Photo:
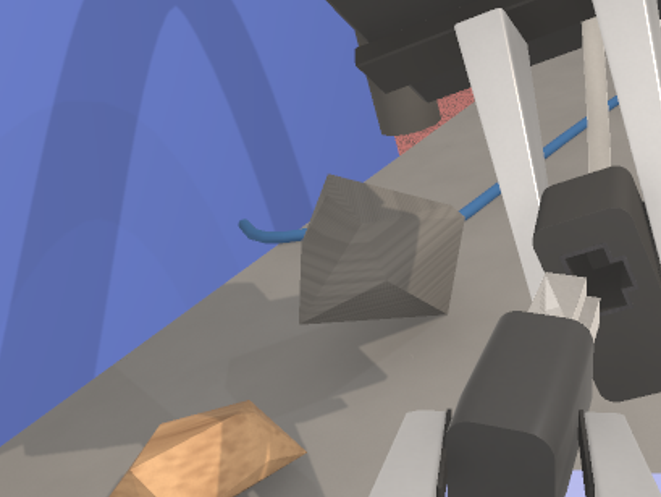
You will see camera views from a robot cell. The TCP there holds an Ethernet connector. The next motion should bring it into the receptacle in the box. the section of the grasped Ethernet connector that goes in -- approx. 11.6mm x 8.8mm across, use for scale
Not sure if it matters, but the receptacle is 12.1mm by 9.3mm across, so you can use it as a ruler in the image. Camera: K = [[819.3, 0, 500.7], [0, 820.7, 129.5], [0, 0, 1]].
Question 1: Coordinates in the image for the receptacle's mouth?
(596, 281)
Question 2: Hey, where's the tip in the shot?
(565, 305)
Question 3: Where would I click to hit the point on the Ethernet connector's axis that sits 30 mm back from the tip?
(518, 431)
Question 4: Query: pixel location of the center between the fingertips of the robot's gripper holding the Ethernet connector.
(514, 423)
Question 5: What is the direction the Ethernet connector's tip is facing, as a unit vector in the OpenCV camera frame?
[0.27, -0.34, 0.90]
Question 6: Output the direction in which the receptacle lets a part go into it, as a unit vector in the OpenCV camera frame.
[0.14, -0.38, 0.92]
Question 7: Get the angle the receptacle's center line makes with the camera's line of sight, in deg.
32.6°
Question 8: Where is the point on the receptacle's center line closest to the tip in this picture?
(594, 319)
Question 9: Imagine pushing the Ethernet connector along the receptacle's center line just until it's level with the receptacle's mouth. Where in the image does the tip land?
(570, 268)
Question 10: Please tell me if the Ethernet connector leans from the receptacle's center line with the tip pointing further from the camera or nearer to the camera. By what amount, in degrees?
further, 1.2°
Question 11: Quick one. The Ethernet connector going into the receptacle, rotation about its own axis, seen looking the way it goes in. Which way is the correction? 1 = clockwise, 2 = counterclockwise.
2
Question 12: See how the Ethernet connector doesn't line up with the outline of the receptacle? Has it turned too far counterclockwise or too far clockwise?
clockwise
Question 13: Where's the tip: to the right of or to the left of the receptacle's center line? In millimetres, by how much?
left, 4.7 mm
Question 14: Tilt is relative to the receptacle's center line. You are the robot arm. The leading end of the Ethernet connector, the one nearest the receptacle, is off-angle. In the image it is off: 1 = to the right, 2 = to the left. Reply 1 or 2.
1
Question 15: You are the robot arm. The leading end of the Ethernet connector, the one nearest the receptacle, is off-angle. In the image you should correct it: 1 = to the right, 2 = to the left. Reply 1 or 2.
2
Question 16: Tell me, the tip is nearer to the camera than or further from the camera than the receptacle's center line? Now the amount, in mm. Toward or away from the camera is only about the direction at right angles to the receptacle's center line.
nearer, 2.0 mm
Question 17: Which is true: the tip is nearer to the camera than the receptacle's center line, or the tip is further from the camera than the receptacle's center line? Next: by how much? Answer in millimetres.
nearer, 2.0 mm
